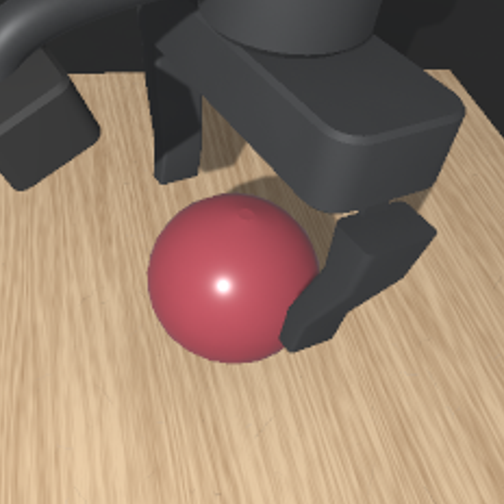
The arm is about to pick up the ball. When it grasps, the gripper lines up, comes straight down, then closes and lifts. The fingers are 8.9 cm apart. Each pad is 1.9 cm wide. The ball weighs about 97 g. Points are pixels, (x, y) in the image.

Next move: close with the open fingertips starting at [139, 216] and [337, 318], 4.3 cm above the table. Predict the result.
It's held firmly, and lifts cleanly.
